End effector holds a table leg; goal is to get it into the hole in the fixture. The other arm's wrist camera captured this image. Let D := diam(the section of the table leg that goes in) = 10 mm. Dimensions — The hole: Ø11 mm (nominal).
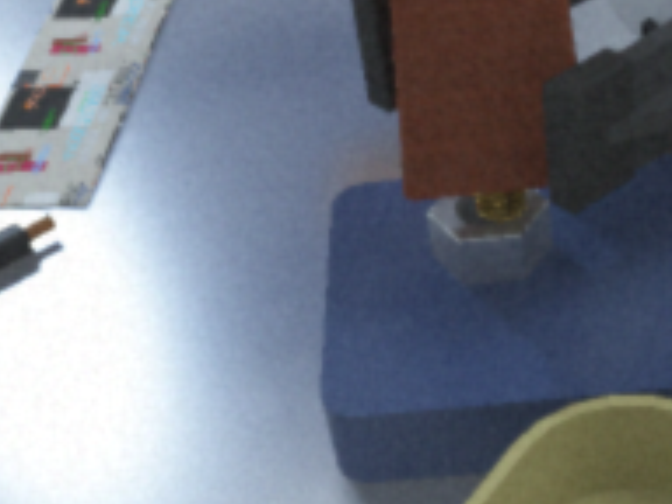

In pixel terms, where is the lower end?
(502, 207)

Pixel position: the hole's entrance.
(488, 206)

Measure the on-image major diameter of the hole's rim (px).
57 px

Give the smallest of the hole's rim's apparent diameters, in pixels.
33 px

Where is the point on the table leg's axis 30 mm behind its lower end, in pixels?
(486, 59)

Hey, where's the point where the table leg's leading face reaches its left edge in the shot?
(477, 210)

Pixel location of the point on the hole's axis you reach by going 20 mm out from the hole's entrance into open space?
(477, 110)

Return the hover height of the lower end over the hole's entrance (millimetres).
0.2 mm

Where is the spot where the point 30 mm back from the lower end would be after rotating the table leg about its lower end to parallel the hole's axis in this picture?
(487, 59)

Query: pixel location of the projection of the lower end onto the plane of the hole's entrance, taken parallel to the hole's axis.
(502, 208)

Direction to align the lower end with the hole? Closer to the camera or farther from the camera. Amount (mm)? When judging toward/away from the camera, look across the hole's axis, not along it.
farther, 1.2 mm

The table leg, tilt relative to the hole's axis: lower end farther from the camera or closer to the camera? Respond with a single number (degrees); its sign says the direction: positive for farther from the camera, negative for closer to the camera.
0.1

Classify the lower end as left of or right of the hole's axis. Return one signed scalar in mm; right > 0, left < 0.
2.7
